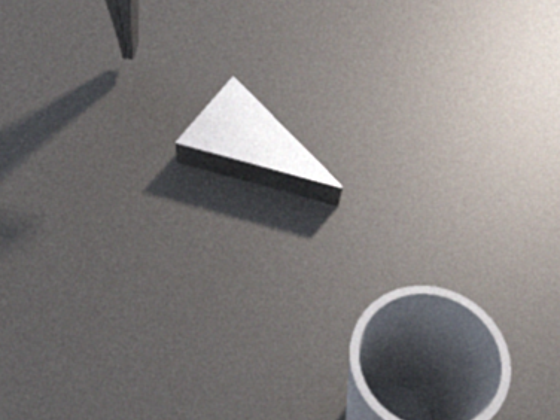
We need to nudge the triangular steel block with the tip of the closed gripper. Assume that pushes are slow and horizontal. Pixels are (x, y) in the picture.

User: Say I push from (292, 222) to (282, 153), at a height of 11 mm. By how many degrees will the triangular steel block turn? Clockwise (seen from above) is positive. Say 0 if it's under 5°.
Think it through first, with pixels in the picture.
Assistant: In the picture, it goes mostly up.
The center of mass is at (249, 144).
The push's line passes right of the center of mass.
Pushing up, right of the center of mass, turns it counterclockwise.
Answer: -30
